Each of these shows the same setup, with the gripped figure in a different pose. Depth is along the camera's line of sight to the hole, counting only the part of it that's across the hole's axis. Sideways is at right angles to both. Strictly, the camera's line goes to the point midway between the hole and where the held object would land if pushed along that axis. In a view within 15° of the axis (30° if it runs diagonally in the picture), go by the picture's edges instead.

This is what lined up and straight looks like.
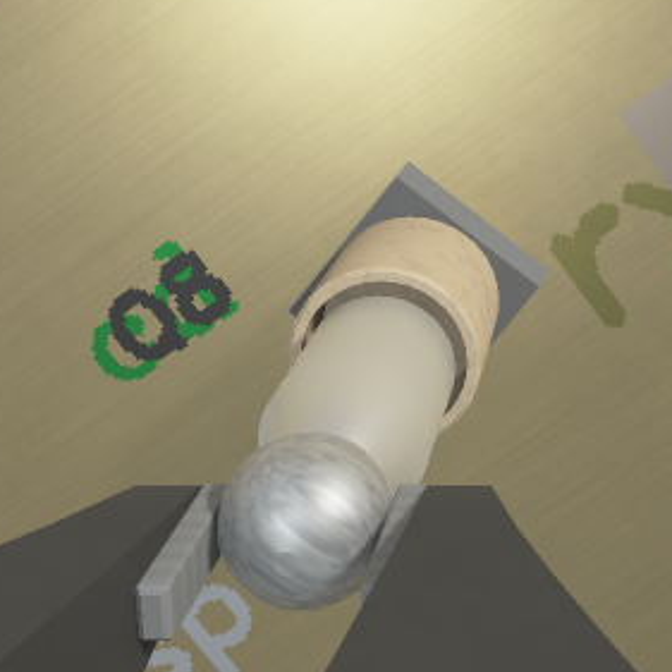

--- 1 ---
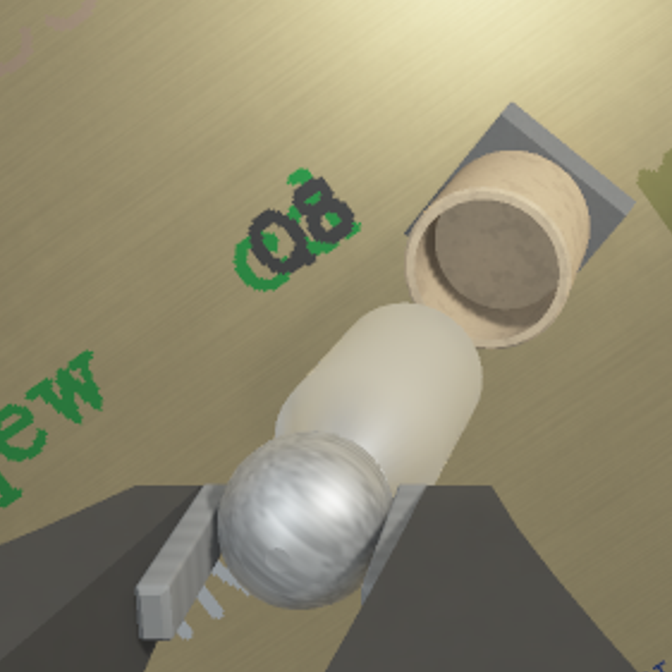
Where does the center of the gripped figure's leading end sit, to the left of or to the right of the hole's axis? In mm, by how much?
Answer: left, 1.2 mm
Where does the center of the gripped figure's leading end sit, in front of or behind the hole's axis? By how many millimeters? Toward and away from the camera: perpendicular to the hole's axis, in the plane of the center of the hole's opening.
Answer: behind, 5.1 mm
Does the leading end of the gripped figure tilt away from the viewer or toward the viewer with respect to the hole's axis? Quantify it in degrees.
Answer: away, 1°
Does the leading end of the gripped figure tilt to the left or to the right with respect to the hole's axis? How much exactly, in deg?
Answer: right, 1°
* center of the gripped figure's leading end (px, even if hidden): (410, 372)
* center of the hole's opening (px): (486, 270)
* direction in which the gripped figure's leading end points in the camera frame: [0.09, -0.18, 0.98]
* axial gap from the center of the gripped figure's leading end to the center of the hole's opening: 21.0 mm

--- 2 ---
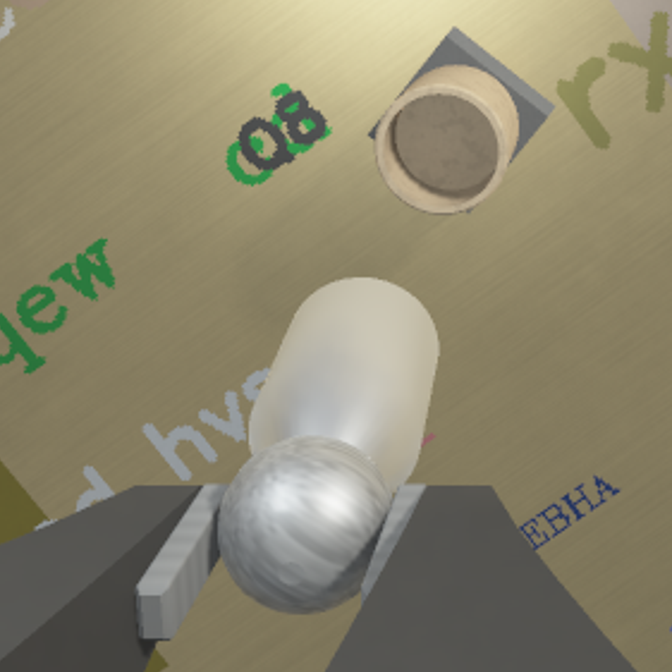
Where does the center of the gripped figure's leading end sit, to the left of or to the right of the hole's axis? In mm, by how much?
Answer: right, 1.1 mm
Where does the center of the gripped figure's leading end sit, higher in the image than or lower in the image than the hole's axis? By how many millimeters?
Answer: lower, 5.9 mm
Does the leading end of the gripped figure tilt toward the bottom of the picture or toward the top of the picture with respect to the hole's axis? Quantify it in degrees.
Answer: up, 5°
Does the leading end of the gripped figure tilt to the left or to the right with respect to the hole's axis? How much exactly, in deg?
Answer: left, 3°
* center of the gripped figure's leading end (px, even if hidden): (364, 344)
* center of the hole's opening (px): (441, 150)
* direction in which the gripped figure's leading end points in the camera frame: [-0.05, -0.28, 0.96]
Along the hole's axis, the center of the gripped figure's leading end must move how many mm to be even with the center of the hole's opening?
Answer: Unclear from nearly end-on: roughly 55 to 75 mm. A look from the side would help.

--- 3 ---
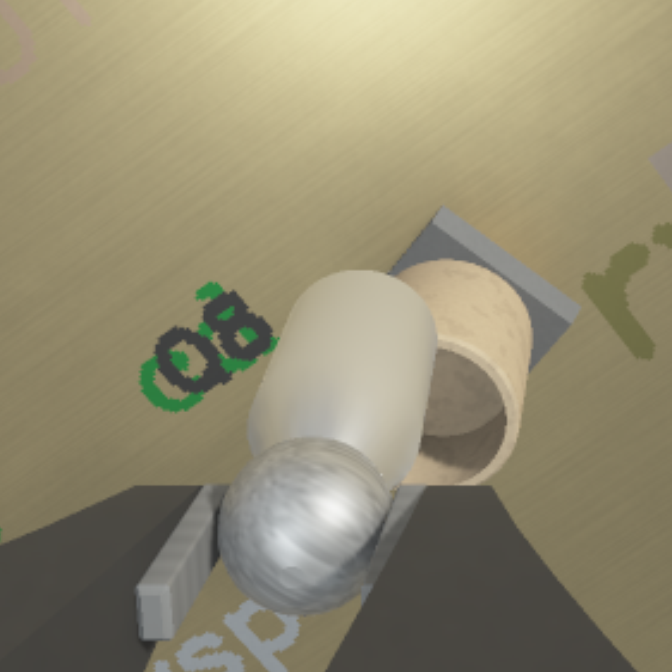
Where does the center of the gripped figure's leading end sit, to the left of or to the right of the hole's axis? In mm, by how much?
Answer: left, 8.6 mm
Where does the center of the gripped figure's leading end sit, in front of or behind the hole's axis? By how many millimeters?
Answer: in front, 8.8 mm
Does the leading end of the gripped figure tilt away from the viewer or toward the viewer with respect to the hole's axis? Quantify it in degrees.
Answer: away, 1°
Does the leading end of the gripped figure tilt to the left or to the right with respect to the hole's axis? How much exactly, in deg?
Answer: left, 3°
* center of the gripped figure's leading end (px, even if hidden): (362, 336)
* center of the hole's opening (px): (426, 418)
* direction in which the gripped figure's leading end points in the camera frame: [-0.05, -0.31, 0.95]
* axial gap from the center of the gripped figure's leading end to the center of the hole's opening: 3.9 mm

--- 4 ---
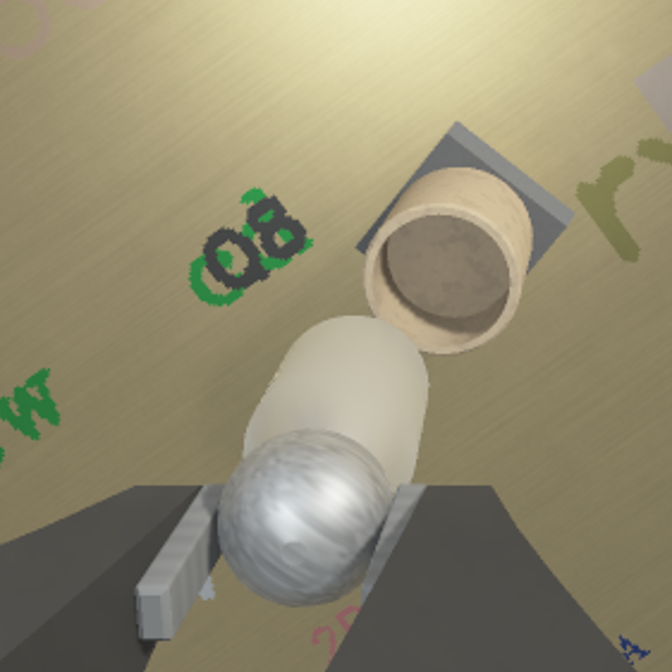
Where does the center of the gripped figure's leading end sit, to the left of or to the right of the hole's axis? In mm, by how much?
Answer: left, 3.6 mm
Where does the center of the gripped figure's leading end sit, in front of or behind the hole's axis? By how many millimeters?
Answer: behind, 2.9 mm
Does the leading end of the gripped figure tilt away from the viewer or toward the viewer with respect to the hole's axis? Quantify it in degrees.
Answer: away, 6°
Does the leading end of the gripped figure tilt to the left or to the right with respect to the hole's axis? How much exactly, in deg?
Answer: left, 3°
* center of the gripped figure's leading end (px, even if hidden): (354, 386)
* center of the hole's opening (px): (441, 281)
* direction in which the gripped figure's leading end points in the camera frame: [-0.09, -0.13, 0.99]
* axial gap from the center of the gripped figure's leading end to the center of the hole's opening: 29.8 mm

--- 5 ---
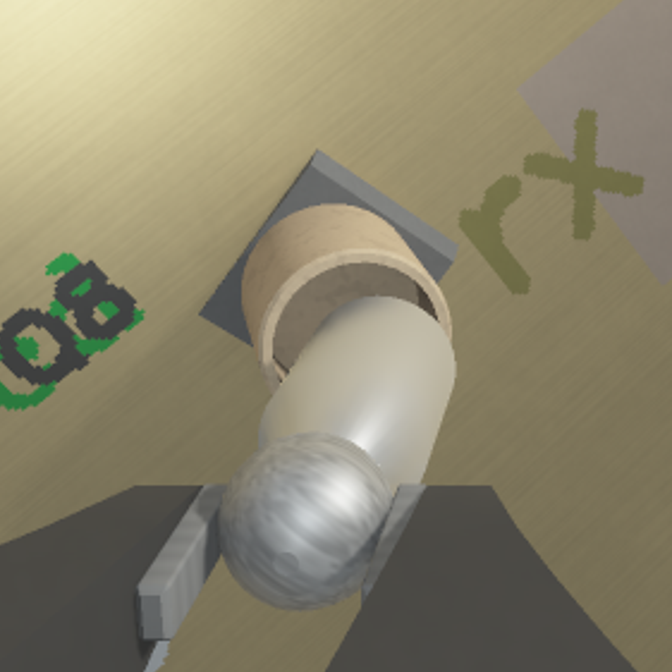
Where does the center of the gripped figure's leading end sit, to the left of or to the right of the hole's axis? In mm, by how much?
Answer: right, 1.0 mm
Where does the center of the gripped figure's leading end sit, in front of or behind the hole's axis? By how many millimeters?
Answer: behind, 2.3 mm
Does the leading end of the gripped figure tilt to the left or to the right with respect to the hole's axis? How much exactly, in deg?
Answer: right, 19°
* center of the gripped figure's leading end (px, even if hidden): (381, 365)
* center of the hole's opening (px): (357, 342)
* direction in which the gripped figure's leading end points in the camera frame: [0.00, -0.21, 0.98]
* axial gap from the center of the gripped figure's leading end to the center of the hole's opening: 2.5 mm

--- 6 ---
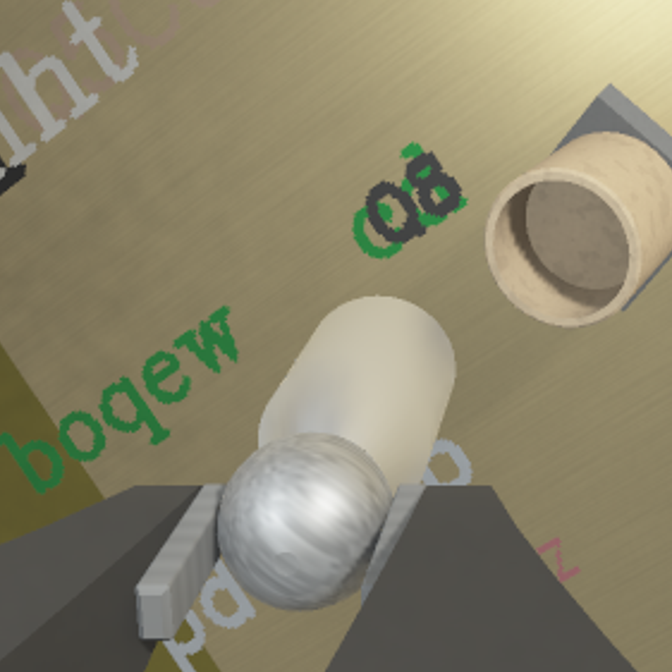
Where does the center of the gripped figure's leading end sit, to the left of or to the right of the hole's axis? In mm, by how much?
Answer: left, 8.8 mm
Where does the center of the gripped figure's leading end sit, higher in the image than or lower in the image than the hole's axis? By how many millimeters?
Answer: lower, 4.2 mm
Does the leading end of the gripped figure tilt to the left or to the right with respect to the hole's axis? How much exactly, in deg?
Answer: left, 17°
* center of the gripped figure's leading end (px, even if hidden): (381, 365)
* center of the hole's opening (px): (560, 250)
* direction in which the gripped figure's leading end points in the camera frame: [0.00, -0.21, 0.98]
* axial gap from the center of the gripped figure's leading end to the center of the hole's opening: 26.9 mm

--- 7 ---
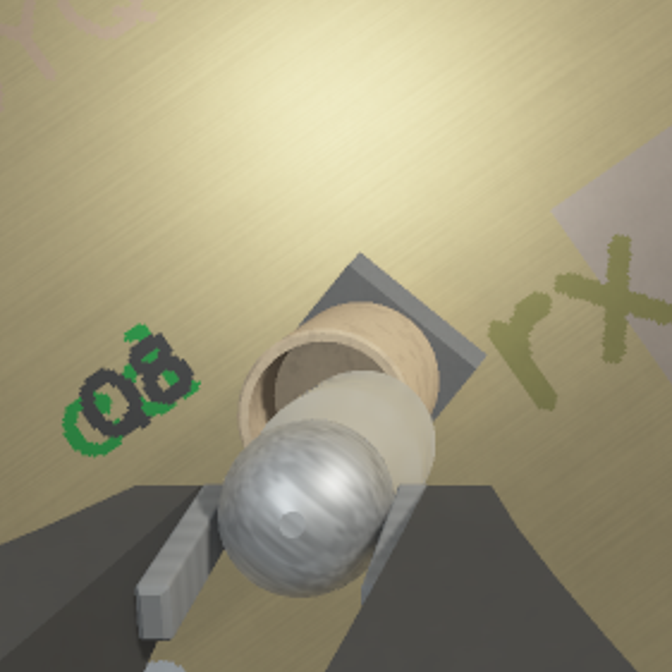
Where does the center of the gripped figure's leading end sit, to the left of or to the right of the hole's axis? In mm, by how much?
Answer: right, 6.8 mm
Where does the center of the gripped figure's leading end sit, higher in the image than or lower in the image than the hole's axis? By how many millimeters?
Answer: higher, 0.5 mm
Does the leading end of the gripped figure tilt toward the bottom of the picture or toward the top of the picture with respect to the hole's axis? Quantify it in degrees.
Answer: down, 6°
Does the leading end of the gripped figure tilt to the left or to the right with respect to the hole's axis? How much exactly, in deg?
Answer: left, 5°
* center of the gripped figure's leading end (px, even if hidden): (361, 444)
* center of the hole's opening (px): (324, 417)
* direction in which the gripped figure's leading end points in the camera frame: [-0.07, 0.07, 1.00]
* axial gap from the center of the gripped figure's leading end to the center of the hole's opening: 13.1 mm
